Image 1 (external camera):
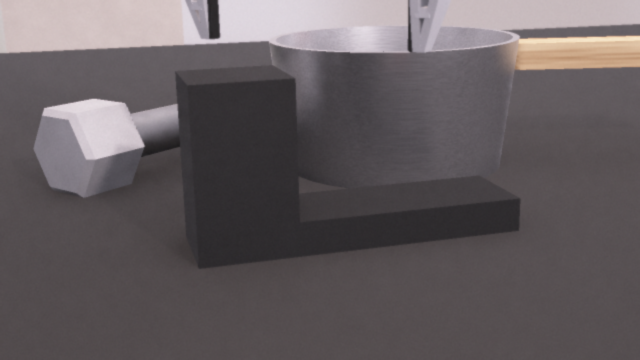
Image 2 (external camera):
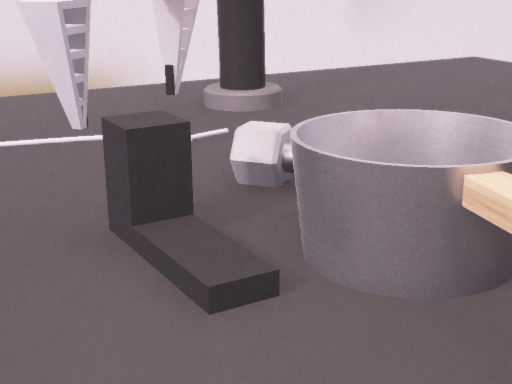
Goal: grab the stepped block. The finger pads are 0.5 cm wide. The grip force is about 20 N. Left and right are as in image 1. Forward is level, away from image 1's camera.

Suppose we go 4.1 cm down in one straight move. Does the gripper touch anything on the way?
Yes
